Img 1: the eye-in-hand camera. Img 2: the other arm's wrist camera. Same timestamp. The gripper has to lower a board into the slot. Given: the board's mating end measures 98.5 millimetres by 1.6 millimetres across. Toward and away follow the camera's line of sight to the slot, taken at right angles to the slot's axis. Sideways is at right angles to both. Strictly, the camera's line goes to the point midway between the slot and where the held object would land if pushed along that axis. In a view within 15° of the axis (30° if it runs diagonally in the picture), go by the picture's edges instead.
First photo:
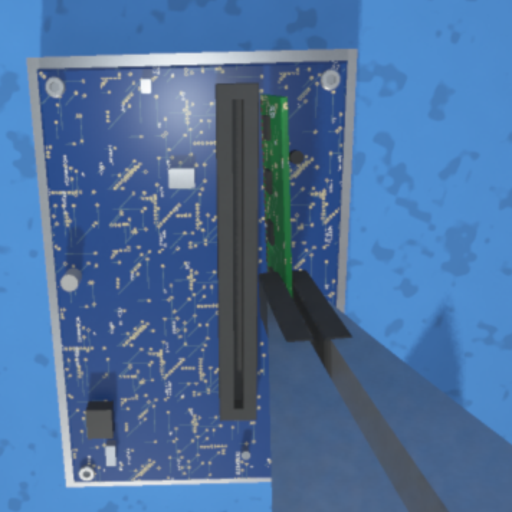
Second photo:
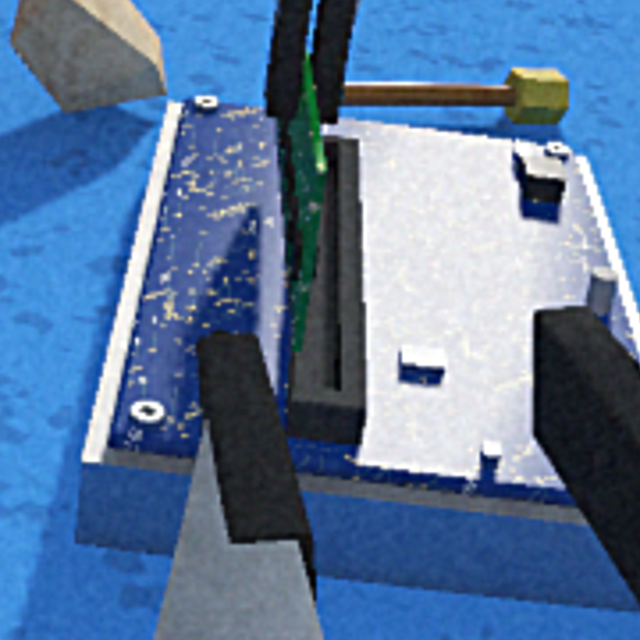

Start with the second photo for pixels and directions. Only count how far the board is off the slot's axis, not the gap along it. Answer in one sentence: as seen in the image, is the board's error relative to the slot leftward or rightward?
Its error is leftward.

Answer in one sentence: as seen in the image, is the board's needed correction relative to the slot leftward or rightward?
Its needed correction is rightward.

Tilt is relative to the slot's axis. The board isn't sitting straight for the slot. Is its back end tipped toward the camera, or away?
Away

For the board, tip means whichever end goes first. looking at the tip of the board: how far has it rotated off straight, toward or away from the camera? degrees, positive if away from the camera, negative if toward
-2°

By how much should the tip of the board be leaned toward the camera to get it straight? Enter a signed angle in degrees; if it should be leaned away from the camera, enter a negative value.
-2°

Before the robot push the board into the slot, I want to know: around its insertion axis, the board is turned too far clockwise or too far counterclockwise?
Too far counterclockwise

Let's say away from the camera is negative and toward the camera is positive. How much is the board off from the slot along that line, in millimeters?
+2.5 mm

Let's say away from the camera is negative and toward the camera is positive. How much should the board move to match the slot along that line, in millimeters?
-2.5 mm

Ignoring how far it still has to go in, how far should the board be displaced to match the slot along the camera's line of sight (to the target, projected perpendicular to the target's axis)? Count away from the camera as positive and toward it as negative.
+2.5 mm
